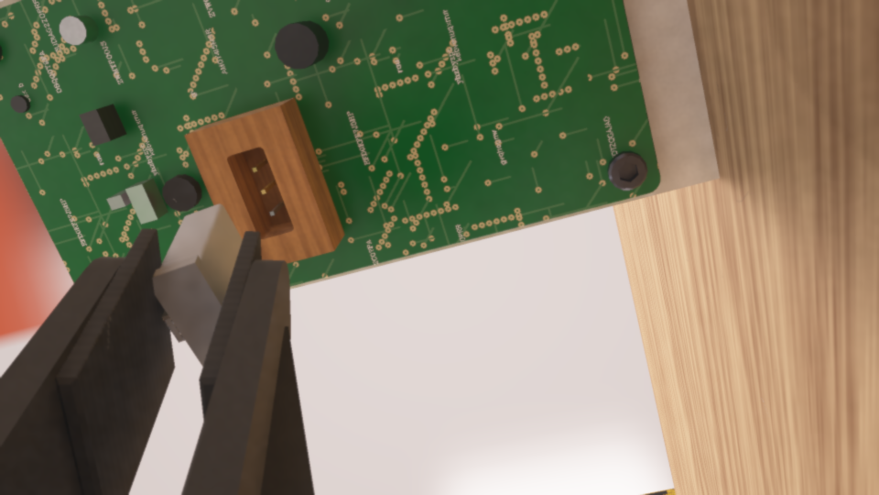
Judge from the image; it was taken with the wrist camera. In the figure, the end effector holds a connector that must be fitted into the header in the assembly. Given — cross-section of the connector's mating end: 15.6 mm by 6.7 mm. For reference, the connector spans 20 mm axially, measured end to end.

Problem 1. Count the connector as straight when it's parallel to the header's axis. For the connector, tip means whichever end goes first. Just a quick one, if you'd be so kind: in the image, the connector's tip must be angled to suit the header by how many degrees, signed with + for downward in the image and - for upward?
+9°
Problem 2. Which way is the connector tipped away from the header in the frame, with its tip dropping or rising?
rising
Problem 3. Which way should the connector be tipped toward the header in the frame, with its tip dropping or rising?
dropping
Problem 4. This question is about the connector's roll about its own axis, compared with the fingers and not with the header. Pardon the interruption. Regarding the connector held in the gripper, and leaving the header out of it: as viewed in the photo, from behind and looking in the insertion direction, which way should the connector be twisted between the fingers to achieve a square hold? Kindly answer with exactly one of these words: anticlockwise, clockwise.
clockwise
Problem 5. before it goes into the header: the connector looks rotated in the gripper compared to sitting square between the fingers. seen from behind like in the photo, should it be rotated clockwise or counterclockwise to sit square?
clockwise
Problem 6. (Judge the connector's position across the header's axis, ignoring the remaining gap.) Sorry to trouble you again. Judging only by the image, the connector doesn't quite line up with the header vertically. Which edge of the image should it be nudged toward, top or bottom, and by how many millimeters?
Top, 5.3 mm
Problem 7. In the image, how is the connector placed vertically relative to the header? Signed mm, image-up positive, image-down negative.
-5.3 mm
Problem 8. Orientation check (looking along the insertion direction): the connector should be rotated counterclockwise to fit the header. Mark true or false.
False
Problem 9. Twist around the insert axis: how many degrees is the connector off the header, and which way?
2°, counterclockwise
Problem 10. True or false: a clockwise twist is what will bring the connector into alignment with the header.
True
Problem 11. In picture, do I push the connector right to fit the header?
Yes
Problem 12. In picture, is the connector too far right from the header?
No
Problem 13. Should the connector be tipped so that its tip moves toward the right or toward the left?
Its tip should move toward the right.
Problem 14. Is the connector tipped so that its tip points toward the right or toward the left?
Its tip points toward the left.
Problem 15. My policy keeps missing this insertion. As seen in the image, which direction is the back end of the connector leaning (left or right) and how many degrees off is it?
Right, 10 degrees
